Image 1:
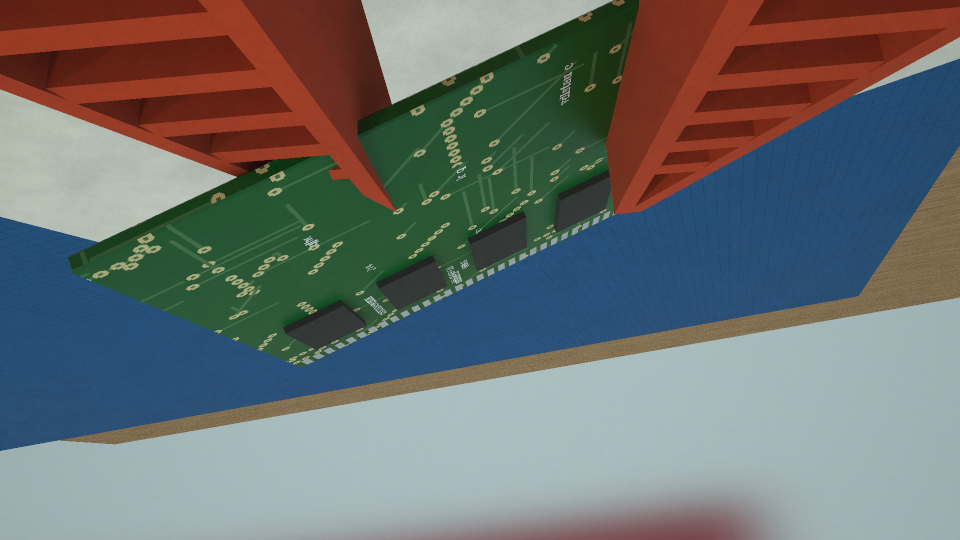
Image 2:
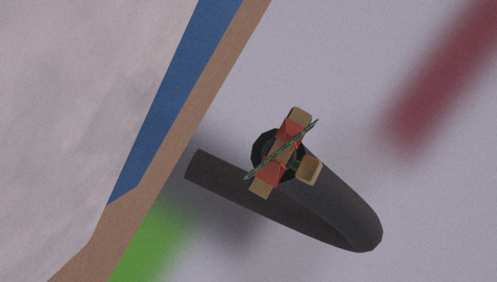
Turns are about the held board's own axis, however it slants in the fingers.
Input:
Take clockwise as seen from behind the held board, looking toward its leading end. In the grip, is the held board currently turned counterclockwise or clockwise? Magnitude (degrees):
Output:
23° counterclockwise
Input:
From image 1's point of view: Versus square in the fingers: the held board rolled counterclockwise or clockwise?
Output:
Counterclockwise
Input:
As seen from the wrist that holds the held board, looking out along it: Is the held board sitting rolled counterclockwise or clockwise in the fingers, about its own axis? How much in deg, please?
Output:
23° counterclockwise
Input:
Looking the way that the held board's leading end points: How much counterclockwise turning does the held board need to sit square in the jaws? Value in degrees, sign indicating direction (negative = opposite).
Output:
-23
